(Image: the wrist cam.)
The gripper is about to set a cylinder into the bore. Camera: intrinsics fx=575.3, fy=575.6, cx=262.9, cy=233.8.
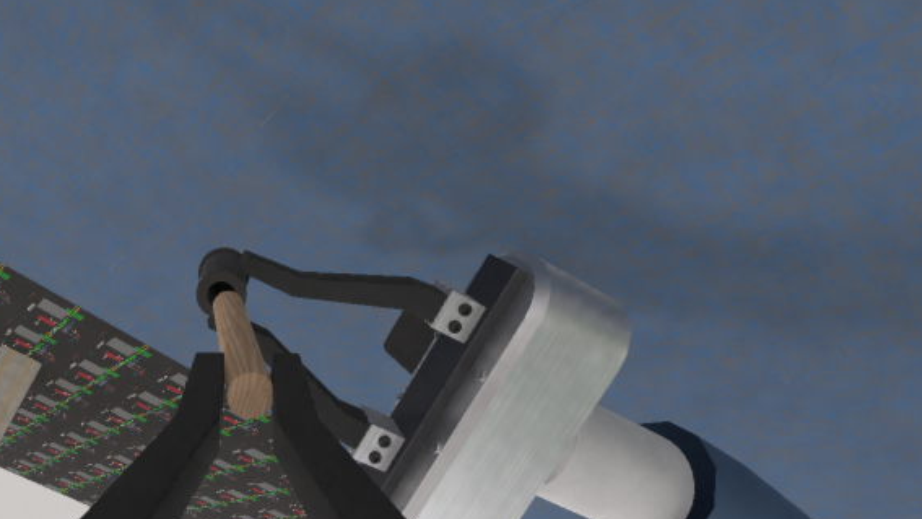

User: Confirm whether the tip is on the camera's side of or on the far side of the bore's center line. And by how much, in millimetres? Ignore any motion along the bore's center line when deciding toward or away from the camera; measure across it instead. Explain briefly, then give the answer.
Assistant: Tip at [228, 305], bore at [221, 295]
Gap along the axis ≈ 13.3 mm
Pushed straight in, it lands at [229, 294]
Its miss has a component of 1.6 px towards the camera
Scale that way ≈ 2.59 px/mm
Offset = 1.6 / 2.59 = 0.6 mm
Answer: camera's side, 0.6 mm

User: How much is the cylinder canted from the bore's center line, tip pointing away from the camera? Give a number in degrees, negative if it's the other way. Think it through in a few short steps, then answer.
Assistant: Tip at [228, 305]
50 mm back along its center line: [240, 353]
If it were straight, that would be at [223, 365]
The difference has a component of 12.7 px towards the camera
At about 3.57 px/mm, that's 12.7 / 3.57 = 3.6 mm
Its back end leans asin(3.6 / 50) = 4° that way, so its tip points away from the camera
Answer: 4

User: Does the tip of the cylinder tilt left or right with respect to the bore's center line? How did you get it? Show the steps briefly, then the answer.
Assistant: Tip at [228, 305]
50 mm back along its center line: [240, 353]
If it were straight, that would be at [223, 365]
The difference has a component of 15.9 px right
At about 3.8 px/mm, that's 15.9 / 3.8 = 4.2 mm
Its back end leans asin(4.2 / 50) = 5° that way, so its tip points left
Answer: left

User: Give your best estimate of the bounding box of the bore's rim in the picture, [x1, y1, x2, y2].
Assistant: [206, 281, 235, 309]

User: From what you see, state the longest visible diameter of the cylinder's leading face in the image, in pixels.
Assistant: 30 px

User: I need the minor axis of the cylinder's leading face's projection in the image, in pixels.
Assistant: 29 px

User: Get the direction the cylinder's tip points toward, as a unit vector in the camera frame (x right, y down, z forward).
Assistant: [-0.12, -0.13, 0.98]
